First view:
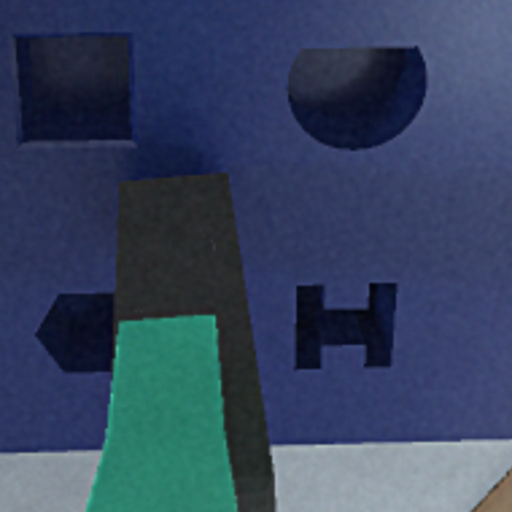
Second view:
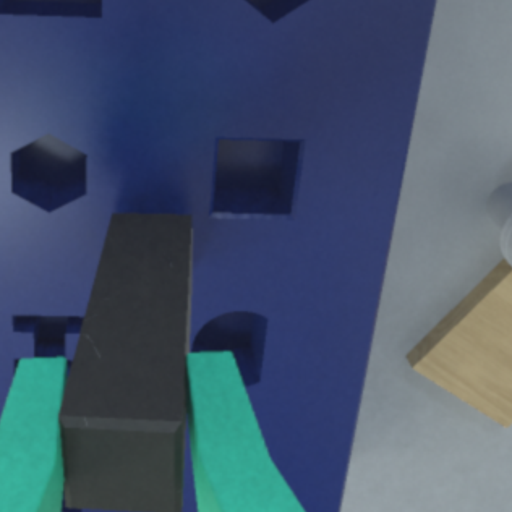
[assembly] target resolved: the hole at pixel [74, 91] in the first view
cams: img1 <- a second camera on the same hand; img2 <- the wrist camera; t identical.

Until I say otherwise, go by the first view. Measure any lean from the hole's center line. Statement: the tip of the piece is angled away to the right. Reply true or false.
false

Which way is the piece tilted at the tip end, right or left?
Left

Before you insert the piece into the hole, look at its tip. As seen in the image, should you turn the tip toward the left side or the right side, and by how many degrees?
The right side, 2 degrees

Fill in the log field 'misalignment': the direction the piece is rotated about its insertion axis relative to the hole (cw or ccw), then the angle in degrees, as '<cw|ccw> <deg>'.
ccw 4

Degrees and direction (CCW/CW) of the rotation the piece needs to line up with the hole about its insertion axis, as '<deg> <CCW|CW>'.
4 CW

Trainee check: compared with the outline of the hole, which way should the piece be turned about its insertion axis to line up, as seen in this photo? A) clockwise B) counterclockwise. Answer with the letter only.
A

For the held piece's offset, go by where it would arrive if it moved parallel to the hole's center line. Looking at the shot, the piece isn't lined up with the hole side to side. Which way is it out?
Right

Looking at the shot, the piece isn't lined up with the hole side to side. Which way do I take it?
Left

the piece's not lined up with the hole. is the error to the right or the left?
to the right

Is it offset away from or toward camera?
Away

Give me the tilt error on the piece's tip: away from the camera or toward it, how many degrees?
Toward the camera, 6°

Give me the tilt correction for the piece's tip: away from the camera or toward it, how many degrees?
Away from the camera, 6°

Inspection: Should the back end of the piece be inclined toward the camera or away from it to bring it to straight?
The back end should be inclined 6° toward the camera.
